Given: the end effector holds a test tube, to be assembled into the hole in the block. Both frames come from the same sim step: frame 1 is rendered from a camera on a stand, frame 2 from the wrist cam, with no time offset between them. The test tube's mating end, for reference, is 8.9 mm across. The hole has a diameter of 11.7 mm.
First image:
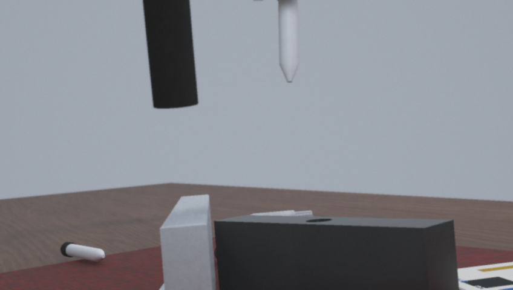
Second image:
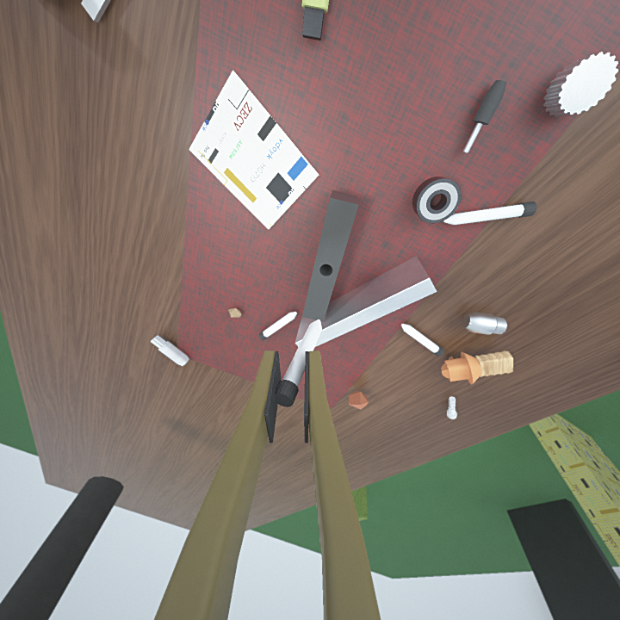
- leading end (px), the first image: [289, 81]
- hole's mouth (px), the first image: [318, 220]
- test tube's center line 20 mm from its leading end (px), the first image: [288, 39]
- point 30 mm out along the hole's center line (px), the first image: [313, 152]
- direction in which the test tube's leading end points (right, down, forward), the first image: [0.01, 0.99, -0.17]
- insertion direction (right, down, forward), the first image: [0.08, 1.00, 0.00]
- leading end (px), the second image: [318, 320]
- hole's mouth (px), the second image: [326, 270]
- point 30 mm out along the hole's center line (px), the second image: [323, 286]
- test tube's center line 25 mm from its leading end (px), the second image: [307, 345]
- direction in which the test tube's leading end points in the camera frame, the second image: [0.31, -0.57, 0.76]
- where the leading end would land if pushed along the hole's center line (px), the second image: [325, 279]
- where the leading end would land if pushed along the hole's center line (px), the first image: [300, 220]
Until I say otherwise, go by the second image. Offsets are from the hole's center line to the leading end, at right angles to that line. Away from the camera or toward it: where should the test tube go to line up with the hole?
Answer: Toward it
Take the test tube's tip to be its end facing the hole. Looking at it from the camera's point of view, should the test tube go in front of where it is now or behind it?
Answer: front
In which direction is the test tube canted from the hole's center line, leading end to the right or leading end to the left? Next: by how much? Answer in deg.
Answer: 9.8° right
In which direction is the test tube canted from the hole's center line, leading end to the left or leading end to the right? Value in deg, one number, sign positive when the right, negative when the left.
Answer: +9.8
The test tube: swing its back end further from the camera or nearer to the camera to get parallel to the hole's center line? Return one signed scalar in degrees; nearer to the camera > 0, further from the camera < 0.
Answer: +3.3
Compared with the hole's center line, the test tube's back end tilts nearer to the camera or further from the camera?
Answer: further
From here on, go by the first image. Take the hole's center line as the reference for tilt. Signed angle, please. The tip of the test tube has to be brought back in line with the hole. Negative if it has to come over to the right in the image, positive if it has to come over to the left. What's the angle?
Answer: -3.1°
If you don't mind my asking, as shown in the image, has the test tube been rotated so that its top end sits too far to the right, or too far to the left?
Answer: Its top end sits 3.1° too far to the right.
